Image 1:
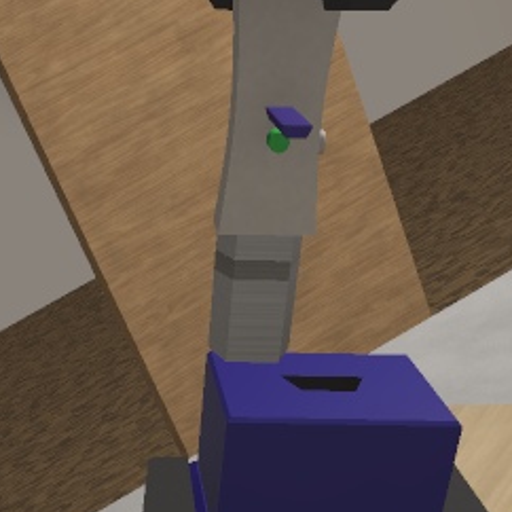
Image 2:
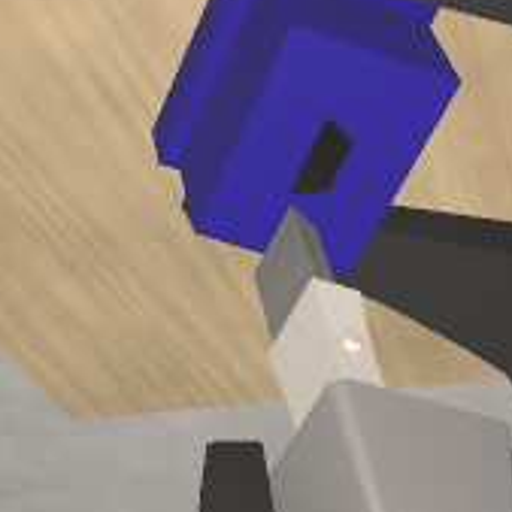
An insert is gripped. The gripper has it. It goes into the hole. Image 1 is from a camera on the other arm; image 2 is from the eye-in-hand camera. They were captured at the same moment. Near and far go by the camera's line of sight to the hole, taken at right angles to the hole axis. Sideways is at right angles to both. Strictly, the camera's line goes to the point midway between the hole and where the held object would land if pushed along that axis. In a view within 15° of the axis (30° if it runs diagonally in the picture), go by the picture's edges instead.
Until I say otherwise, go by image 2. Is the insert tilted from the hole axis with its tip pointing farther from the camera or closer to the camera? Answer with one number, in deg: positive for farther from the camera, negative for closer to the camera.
-1
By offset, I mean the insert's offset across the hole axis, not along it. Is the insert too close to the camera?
No.
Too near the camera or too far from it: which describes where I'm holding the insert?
Too far from it.
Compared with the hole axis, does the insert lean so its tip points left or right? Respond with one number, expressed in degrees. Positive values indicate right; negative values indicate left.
0
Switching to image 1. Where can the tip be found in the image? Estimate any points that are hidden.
(250,356)
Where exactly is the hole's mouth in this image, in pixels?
(325,383)
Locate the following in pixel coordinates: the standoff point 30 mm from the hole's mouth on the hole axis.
(374,67)
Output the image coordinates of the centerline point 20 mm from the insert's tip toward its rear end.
(271,152)
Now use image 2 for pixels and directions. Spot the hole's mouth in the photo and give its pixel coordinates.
(323,162)
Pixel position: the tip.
(287,243)
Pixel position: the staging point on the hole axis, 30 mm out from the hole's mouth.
(396,353)
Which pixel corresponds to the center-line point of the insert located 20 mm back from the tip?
(327,371)
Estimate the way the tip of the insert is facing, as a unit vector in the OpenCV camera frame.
[-0.07, -0.69, 0.72]
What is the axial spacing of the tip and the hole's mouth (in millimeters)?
2.6
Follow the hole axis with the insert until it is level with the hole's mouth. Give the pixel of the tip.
(282,228)
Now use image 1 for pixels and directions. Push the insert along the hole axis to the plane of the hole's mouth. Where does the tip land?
(247,379)
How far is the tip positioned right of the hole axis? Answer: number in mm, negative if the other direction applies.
-7.8
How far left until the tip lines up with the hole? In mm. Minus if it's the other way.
-7.8
